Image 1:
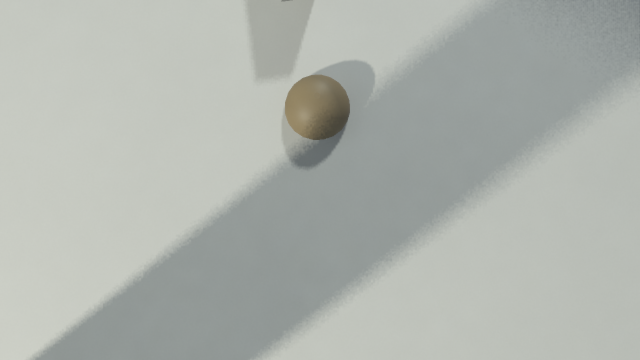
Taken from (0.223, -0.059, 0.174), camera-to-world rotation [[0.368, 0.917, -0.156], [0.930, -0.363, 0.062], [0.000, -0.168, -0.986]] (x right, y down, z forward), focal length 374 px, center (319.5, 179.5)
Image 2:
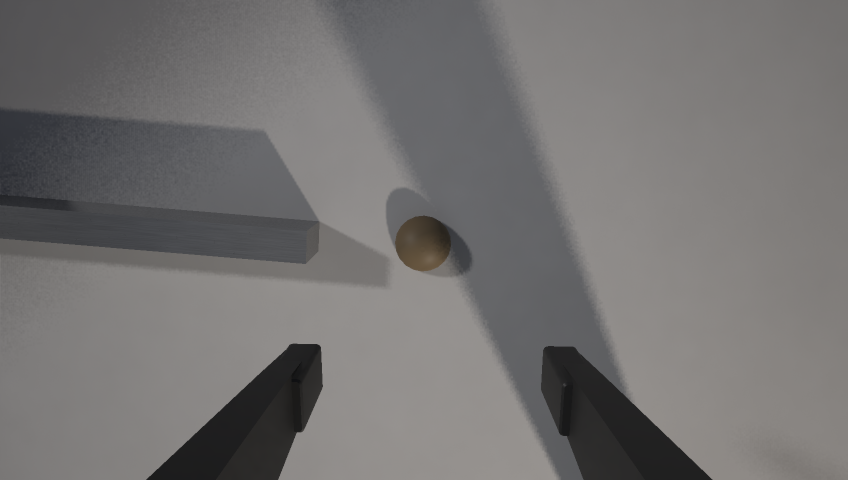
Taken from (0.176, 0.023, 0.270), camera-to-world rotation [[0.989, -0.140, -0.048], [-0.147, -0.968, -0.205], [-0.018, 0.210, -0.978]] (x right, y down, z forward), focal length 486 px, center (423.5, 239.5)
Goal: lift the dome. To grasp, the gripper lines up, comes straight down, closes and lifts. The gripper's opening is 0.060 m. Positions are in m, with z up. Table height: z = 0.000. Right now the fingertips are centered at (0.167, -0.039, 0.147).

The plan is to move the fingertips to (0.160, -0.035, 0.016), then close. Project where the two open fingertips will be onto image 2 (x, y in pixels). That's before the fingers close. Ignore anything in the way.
(364, 249) and (475, 249)

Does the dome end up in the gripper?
No.
